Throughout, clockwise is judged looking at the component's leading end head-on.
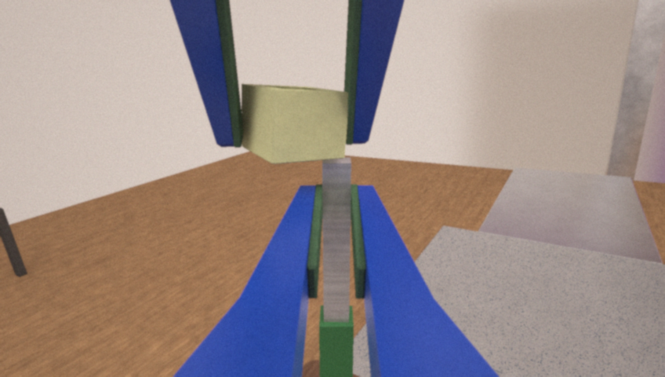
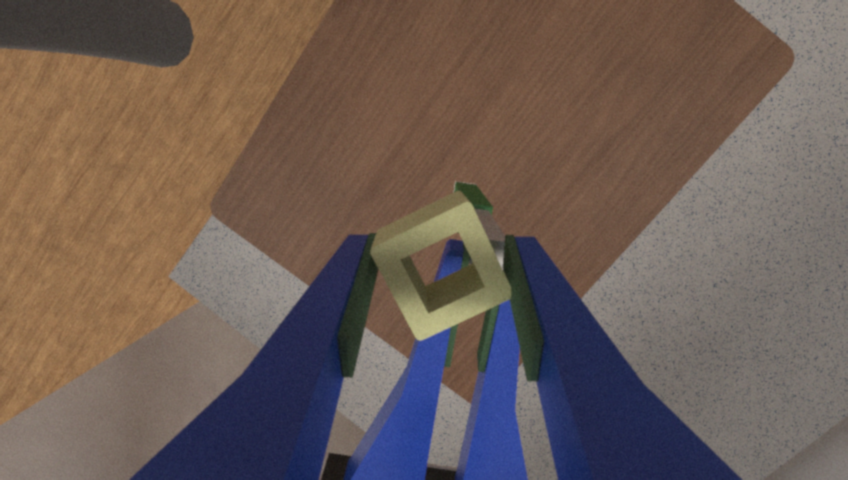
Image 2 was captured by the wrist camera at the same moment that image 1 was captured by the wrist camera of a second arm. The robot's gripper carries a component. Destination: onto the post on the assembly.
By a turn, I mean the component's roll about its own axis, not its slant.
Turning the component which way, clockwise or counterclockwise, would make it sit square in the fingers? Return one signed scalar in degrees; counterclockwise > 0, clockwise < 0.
26
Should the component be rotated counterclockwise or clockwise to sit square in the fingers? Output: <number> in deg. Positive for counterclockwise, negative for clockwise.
26
